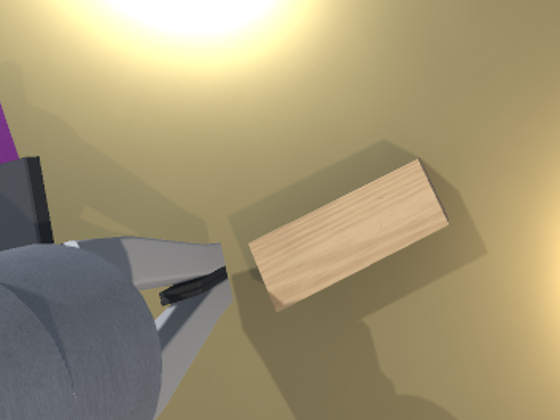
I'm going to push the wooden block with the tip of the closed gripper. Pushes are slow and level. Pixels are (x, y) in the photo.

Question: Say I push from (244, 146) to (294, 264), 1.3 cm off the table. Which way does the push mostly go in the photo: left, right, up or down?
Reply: down

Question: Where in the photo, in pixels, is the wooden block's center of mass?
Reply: (353, 229)

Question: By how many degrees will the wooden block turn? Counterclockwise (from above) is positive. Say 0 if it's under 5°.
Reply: 36
